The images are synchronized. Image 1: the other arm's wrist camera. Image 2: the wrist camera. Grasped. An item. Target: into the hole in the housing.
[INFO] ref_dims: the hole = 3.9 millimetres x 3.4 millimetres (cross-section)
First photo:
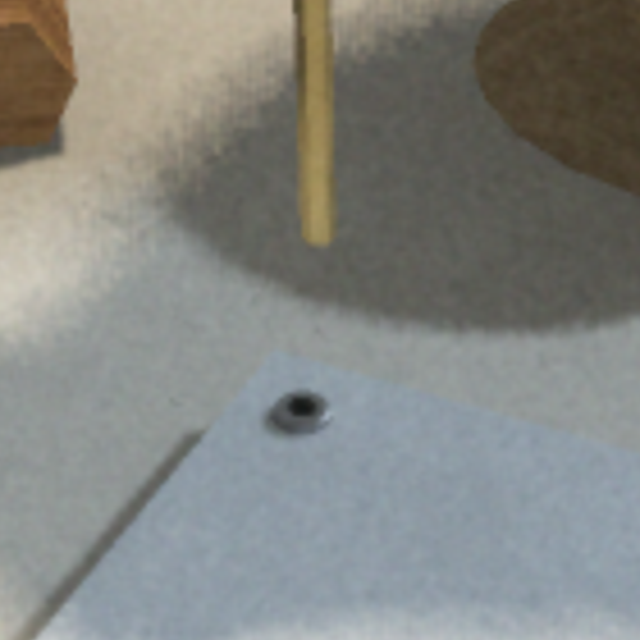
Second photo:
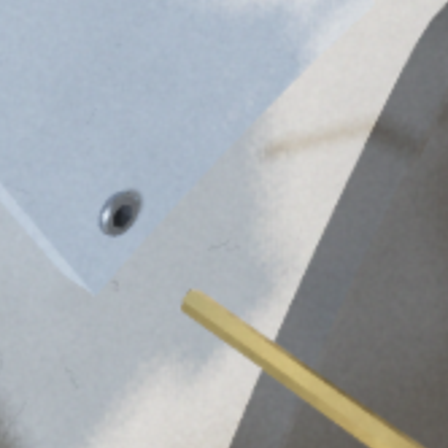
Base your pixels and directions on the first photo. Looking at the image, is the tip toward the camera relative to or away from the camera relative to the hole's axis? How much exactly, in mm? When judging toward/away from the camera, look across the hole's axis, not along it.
Away, 4 mm

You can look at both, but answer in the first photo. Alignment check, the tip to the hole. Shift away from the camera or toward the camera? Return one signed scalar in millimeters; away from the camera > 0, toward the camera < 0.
-4

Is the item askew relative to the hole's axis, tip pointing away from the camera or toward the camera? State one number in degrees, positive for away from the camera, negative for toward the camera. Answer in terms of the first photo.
-2.2

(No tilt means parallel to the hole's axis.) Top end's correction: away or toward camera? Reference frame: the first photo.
toward

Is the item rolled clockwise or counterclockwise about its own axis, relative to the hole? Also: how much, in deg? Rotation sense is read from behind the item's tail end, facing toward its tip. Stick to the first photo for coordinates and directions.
Hard to tell from this view: somewhere between 22.0 degrees clockwise and 12.0 degrees counterclockwise. I'd look again from closer, or from another side.

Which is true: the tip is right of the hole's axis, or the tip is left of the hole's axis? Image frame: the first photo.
Right
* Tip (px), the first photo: (318, 238)
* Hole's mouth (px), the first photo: (302, 407)
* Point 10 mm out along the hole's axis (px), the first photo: (299, 333)
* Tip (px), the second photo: (189, 299)
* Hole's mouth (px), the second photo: (122, 216)
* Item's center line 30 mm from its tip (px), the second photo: (359, 420)
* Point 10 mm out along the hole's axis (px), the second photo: (168, 244)
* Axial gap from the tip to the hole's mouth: 19 mm
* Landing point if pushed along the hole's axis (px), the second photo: (99, 241)
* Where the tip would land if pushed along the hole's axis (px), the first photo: (321, 383)
